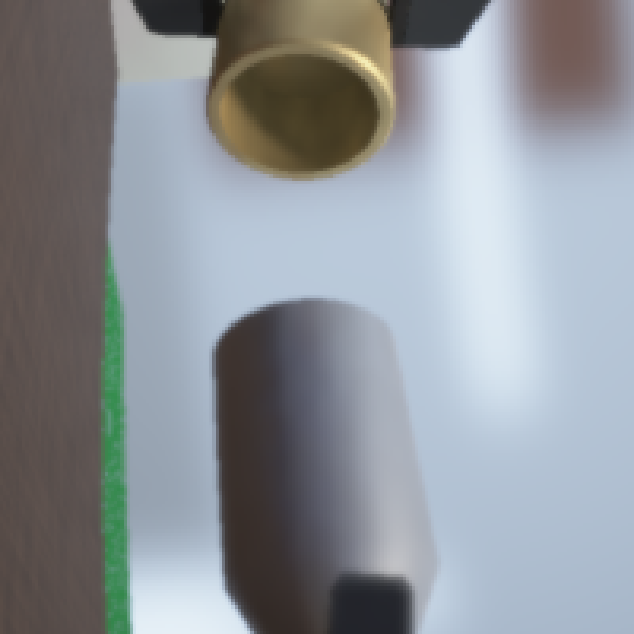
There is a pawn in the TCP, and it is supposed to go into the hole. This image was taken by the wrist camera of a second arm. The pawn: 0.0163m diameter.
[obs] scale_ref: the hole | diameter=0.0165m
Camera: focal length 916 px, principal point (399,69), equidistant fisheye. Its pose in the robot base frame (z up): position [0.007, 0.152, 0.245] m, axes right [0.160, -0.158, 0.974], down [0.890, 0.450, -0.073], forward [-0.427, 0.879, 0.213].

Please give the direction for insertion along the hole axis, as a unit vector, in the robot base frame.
[-0.90, 0.41, 0.16]
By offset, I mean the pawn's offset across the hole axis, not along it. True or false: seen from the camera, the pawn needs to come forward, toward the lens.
True
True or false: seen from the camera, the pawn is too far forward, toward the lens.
False
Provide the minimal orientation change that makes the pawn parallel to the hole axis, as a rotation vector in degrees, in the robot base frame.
[3, 5, 2]
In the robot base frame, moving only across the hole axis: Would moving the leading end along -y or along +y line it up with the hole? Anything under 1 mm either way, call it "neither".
-y
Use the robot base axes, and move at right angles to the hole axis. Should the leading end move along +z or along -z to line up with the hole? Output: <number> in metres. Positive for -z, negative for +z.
0.0010
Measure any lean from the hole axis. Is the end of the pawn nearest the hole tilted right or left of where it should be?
left
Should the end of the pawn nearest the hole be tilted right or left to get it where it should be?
right
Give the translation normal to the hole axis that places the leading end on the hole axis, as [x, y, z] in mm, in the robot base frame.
[-2.5, -5.2, -1.0]
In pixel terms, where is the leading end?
(304,351)
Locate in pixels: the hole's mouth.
(299,116)
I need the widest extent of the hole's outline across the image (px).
159
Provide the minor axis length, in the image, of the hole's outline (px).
118
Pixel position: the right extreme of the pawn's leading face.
(389,346)
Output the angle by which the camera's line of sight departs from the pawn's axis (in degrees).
55
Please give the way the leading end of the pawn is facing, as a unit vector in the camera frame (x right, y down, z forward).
[-0.16, -0.60, 0.79]
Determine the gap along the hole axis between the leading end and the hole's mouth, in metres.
0.0249
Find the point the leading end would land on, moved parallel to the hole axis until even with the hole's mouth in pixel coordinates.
(308,157)
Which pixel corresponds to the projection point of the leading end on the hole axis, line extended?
(292,313)
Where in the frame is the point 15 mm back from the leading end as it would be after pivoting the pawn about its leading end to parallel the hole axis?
(302,504)
